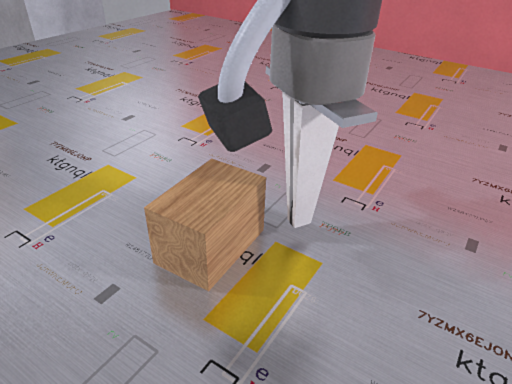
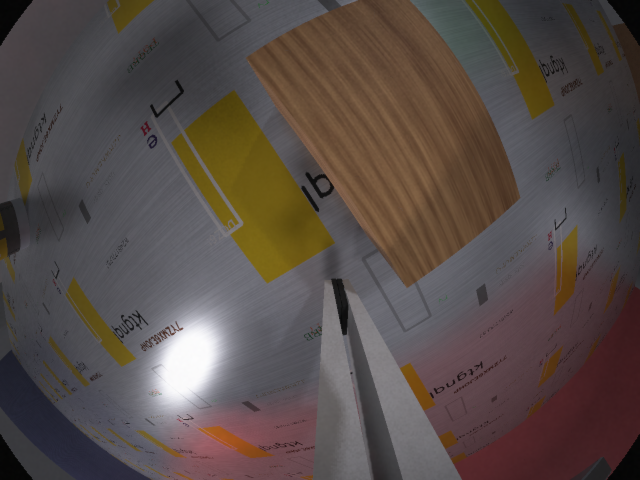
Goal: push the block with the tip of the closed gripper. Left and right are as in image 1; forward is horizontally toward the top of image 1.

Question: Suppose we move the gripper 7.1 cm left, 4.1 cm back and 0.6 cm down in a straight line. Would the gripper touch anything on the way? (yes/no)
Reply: yes
